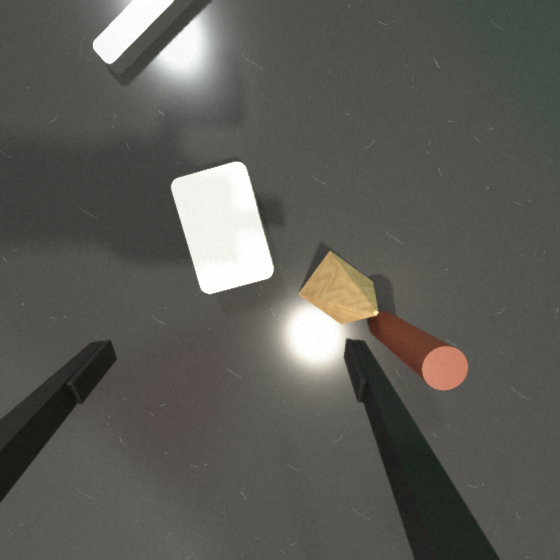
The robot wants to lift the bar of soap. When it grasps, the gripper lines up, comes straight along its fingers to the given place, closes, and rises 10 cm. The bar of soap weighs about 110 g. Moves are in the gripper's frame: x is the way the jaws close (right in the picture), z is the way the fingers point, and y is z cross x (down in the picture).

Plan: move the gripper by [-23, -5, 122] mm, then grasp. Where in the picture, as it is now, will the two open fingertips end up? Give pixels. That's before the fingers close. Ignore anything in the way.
[173, 234] and [278, 233]

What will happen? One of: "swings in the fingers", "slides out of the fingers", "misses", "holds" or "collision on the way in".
misses
